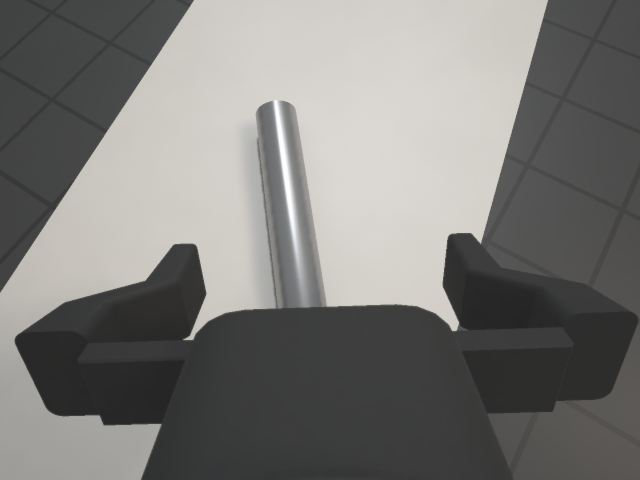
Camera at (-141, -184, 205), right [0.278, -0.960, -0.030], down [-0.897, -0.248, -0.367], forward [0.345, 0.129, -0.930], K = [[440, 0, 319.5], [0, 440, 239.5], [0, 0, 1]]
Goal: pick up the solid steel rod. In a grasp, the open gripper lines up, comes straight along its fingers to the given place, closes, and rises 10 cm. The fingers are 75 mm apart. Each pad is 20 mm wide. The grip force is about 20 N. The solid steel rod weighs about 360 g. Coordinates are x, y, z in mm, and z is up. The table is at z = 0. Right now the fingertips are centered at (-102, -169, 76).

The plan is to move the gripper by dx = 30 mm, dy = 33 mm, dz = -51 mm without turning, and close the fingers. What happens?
It slips out of the fingers as they lift.

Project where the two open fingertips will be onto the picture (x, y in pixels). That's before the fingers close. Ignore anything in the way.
(191, 225) and (357, 219)

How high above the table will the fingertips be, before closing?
25 mm

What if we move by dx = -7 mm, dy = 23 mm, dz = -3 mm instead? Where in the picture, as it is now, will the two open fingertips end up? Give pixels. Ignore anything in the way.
(129, 277) and (364, 268)

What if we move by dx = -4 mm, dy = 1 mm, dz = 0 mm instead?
(193, 281) and (438, 272)

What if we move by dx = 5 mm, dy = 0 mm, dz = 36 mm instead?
(167, 207) and (484, 195)

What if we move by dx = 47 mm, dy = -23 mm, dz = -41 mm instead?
(320, 212) and (496, 206)

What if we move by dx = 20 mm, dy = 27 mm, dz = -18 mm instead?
(167, 217) and (368, 209)

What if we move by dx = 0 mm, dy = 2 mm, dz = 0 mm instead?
(196, 269) and (439, 260)

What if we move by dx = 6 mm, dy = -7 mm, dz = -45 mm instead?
(253, 295) and (437, 289)

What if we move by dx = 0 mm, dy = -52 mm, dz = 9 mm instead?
(365, 309) and (639, 300)
